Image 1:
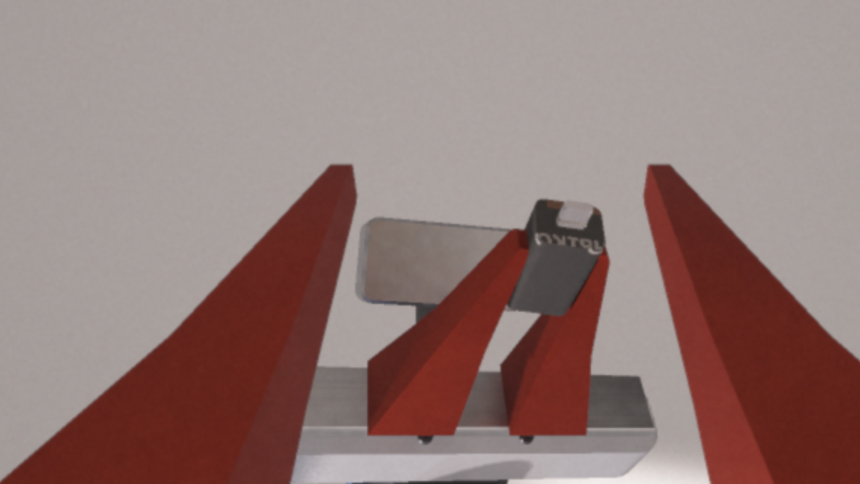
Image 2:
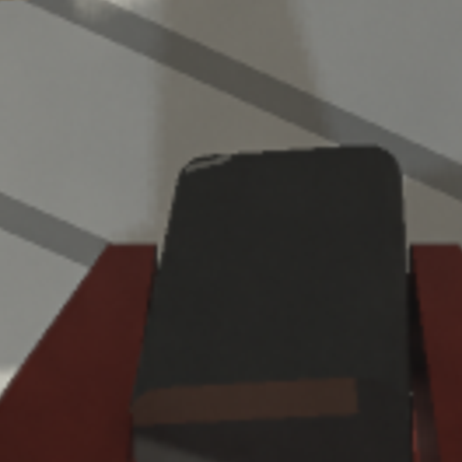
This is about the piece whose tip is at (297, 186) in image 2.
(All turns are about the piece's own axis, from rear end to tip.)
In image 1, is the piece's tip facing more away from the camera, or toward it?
Toward

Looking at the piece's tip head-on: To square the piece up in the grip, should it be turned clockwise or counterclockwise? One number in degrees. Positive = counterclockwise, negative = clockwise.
6
